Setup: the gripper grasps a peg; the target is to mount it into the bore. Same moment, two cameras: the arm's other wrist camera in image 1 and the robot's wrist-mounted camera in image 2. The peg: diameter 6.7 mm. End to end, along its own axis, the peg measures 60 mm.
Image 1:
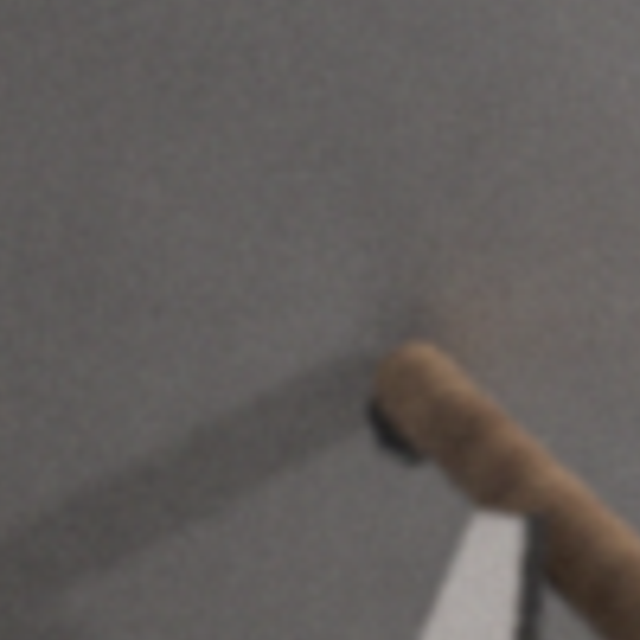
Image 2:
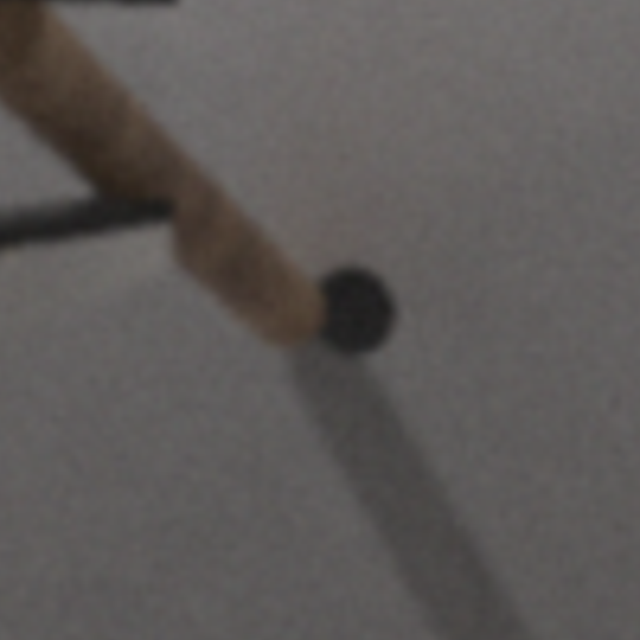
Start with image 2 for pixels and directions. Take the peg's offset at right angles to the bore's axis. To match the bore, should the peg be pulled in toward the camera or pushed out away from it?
Pulled in
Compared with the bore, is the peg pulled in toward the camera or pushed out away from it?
Pushed out
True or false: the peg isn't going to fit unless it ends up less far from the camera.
True
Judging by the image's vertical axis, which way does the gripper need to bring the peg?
Down
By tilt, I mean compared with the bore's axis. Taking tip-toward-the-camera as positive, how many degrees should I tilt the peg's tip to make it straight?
9 degrees
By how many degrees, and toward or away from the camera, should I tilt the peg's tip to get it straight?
9 degrees, toward the camera.
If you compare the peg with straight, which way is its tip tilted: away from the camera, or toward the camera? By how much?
Away from the camera, 9 degrees
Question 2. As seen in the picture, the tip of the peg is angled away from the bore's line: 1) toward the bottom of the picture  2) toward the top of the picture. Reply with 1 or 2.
1
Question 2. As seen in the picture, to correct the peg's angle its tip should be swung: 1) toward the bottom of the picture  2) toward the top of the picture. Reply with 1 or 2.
2
